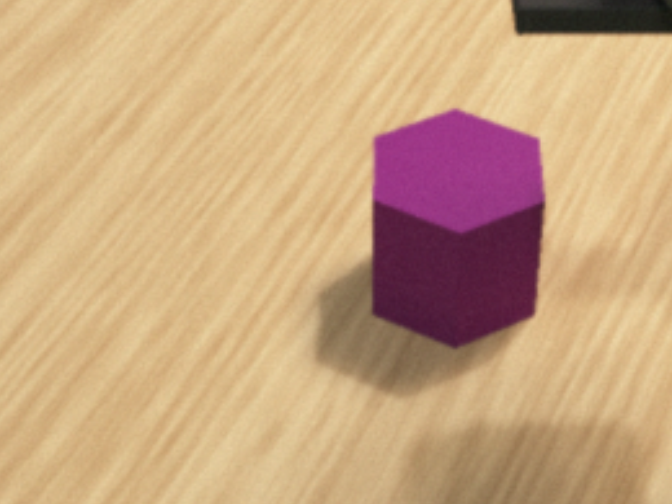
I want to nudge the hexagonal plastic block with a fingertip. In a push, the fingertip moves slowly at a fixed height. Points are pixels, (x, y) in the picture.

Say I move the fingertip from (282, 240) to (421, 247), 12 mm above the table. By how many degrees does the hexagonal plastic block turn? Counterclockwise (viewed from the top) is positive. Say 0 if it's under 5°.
0
